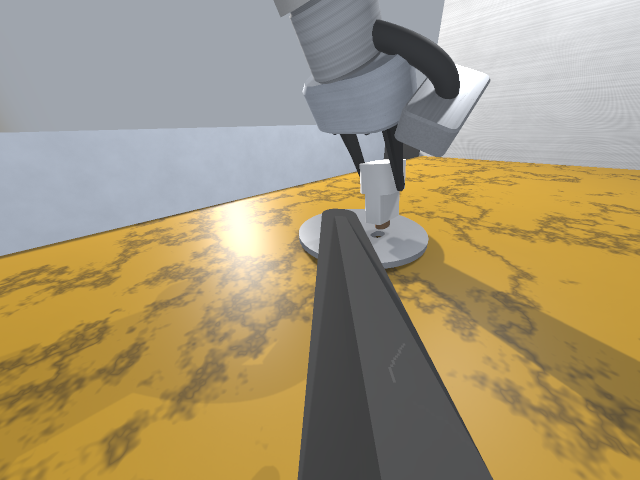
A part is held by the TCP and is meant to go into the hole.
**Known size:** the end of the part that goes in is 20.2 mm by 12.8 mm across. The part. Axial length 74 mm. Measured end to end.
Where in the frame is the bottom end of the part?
[382, 226]
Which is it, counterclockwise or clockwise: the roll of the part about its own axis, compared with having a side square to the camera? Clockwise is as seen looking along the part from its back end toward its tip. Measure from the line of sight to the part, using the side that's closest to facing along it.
clockwise
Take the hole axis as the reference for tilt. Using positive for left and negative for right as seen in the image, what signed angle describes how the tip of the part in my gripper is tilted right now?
-5°
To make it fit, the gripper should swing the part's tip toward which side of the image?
Left
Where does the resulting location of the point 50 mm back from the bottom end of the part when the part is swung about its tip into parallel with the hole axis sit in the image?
[387, 184]
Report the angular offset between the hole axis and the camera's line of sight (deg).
65 deg
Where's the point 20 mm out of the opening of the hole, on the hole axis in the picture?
[379, 218]
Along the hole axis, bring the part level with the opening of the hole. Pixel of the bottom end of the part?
[381, 234]
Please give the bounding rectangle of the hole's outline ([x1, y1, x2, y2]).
[370, 231, 385, 237]
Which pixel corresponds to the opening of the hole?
[377, 234]
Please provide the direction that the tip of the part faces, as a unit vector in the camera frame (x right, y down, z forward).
[0.11, 0.92, 0.38]
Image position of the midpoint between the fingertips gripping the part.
[383, 186]
